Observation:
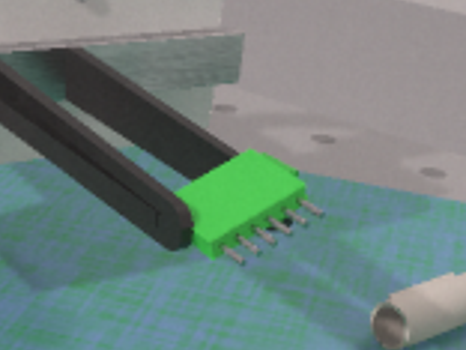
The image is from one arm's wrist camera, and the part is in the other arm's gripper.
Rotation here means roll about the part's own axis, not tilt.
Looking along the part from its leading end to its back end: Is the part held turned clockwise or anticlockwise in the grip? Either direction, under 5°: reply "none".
Anticlockwise
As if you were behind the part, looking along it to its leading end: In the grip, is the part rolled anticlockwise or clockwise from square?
Clockwise
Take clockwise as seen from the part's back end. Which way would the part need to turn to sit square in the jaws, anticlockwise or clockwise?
Anticlockwise
